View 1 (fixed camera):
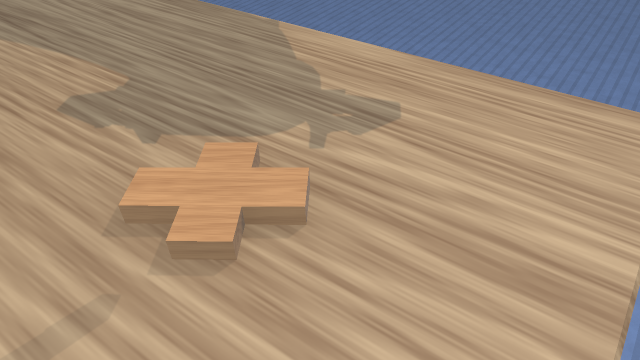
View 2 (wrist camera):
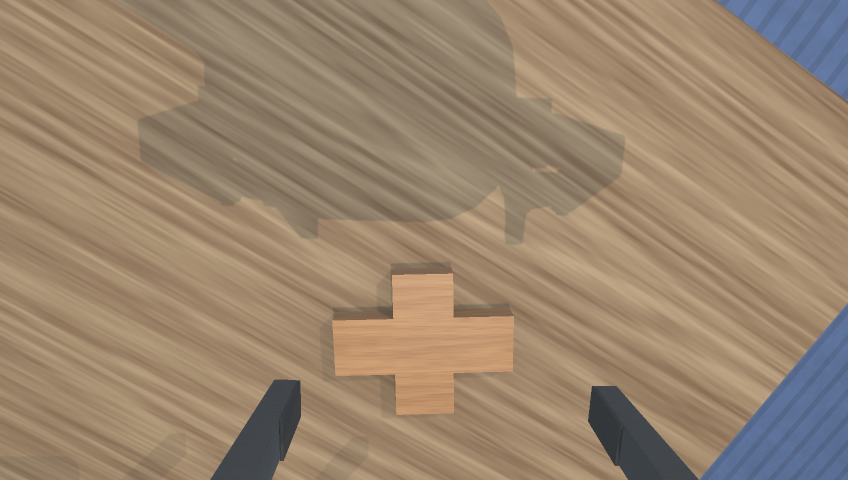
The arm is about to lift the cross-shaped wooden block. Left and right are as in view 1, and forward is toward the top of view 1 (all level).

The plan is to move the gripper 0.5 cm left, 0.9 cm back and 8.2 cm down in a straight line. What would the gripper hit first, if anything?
Nothing
